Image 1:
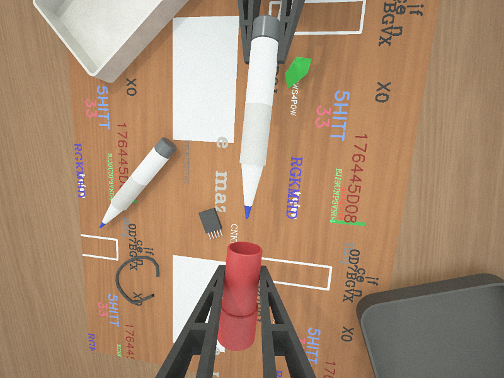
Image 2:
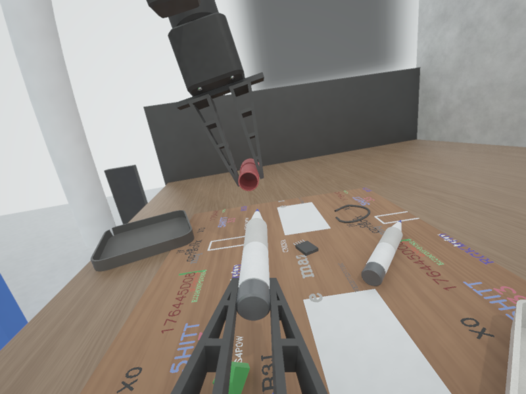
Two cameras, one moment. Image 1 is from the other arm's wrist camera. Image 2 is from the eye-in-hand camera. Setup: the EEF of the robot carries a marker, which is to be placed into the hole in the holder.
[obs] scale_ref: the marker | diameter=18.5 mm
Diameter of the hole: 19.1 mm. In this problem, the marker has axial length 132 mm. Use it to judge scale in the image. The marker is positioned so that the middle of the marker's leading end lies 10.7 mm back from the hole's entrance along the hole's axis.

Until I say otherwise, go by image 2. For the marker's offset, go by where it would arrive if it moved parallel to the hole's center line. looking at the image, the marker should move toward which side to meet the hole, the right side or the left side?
the left side
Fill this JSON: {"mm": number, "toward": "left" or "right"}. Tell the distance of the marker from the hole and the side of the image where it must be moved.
{"mm": 12, "toward": "left"}
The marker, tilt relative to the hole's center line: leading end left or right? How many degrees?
0 degrees
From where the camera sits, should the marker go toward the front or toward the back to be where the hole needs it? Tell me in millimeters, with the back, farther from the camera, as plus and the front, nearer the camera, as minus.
-26 mm
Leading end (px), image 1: [246, 218]
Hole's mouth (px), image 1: [245, 247]
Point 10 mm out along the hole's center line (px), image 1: [246, 232]
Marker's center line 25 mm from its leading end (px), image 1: [250, 184]
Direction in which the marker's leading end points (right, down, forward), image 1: [-0.11, 0.99, 0.14]
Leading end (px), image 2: [257, 209]
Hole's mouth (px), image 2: [248, 181]
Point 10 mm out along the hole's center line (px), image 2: [248, 184]
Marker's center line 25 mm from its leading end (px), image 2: [256, 220]
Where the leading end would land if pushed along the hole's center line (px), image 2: [257, 205]
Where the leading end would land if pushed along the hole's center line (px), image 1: [245, 232]
